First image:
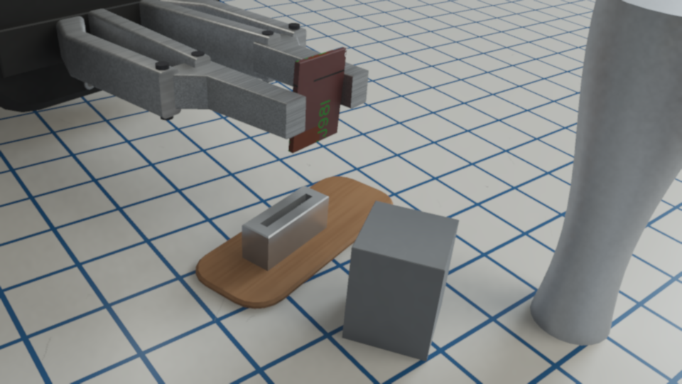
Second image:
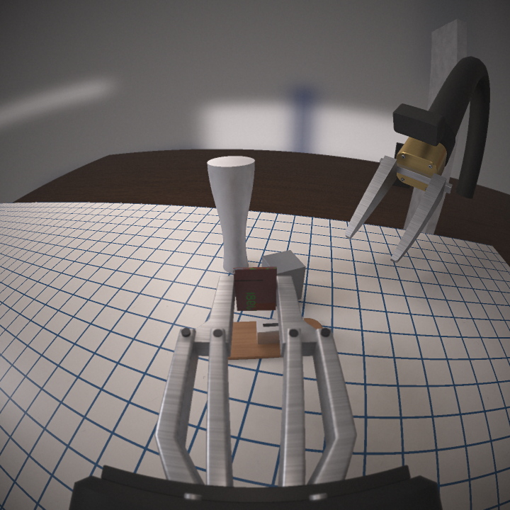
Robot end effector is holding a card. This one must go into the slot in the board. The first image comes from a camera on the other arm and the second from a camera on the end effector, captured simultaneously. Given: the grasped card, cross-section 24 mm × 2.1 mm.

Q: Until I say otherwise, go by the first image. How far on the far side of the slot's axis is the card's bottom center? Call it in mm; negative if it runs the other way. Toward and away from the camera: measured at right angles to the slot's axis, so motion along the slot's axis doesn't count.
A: 15.4
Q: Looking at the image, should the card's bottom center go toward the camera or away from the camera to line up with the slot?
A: Toward
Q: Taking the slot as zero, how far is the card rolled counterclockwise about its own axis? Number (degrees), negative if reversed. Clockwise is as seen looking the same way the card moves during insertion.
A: -3
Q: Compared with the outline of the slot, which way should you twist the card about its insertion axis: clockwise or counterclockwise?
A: Twist it counterclockwise.
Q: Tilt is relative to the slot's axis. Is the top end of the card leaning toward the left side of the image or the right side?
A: Right side
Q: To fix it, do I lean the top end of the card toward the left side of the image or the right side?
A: Left side
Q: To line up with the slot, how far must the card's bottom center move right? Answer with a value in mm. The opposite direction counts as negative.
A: -7.9
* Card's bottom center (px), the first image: (313, 142)
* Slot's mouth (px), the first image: (287, 209)
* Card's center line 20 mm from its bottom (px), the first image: (318, 88)
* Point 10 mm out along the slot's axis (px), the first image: (288, 184)
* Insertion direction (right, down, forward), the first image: [-0.08, 0.85, 0.53]
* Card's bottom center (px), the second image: (256, 309)
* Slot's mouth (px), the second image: (281, 324)
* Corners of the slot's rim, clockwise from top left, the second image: (262, 323), (298, 321), (299, 324), (263, 327)
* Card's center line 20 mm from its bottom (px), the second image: (255, 285)
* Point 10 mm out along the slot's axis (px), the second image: (282, 314)
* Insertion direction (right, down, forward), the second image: [0.00, 0.83, 0.56]
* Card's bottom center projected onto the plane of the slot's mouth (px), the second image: (256, 328)
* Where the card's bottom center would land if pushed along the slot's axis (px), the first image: (310, 187)
